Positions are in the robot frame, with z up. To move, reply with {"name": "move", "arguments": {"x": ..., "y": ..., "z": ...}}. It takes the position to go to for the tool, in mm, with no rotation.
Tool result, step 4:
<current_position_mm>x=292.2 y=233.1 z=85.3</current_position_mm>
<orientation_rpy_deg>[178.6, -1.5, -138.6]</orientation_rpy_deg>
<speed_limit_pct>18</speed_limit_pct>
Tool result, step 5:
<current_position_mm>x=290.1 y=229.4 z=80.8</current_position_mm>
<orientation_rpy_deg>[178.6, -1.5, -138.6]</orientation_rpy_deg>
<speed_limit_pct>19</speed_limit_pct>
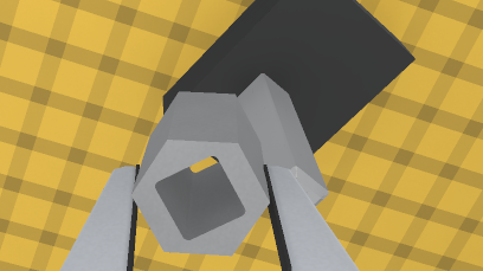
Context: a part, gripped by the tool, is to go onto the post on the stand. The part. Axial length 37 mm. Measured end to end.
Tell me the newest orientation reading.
[178.6, -1.5, -138.6]

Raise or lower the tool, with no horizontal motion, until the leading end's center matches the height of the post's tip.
{"name": "move", "arguments": {"x": 290.1, "y": 229.4, "z": 75.7}}

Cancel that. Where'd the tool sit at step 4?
x=292.2 y=233.1 z=85.3

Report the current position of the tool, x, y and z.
x=290.1 y=229.4 z=80.8

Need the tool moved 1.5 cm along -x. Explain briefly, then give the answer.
Now at x=290.1 y=229.4 z=80.8
Move by x=-15.0 y=0.0 z=0.0
x: 290.1 - 15.0 = 275.1
y: 229.4 + 0.0 = 229.4
z: 80.8 + 0.0 = 80.8
Answer: {"name": "move", "arguments": {"x": 275.1, "y": 229.4, "z": 80.8}}
